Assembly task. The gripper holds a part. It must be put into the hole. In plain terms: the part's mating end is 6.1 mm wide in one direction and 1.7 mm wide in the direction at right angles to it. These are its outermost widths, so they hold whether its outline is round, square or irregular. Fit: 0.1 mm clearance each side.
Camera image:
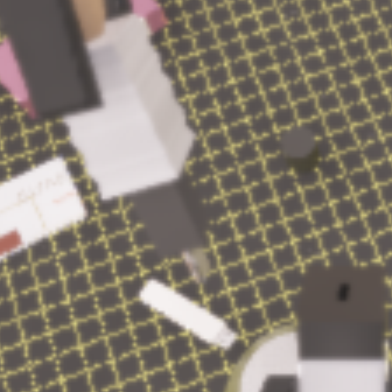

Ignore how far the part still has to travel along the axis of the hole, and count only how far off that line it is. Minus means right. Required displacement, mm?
-24 mm
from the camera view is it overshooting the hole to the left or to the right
to the left
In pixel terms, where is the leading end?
(203, 273)
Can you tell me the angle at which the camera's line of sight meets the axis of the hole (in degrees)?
60 degrees
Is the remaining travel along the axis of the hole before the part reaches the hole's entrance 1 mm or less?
No
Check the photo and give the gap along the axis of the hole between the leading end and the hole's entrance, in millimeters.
8 mm
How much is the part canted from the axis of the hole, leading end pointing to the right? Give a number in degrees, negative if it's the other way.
18
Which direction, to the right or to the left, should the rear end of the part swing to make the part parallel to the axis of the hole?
Right
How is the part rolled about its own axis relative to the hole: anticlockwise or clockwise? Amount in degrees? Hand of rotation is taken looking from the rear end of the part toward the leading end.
Unclear from this view: somewhere between 20 degrees clockwise and 24 degrees anticlockwise. I'd look again from closer, or from another side.
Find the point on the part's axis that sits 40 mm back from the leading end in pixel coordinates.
(97, 56)
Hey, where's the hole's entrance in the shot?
(343, 292)
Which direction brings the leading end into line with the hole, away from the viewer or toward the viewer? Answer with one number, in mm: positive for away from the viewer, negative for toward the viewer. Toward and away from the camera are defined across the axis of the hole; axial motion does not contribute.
4
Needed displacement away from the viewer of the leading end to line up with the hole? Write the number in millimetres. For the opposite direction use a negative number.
4
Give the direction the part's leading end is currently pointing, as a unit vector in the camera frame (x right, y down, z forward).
[0.28, 0.84, 0.47]
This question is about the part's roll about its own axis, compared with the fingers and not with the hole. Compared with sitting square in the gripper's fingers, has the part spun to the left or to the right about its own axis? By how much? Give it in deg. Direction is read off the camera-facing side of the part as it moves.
Hard to tell from this view: somewhere between 43 degrees left and 1 degree right. A closer look or another angle would help.
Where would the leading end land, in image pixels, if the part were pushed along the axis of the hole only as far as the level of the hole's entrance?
(206, 312)
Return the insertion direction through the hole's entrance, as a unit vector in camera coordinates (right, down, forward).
[-0.02, 0.91, 0.42]
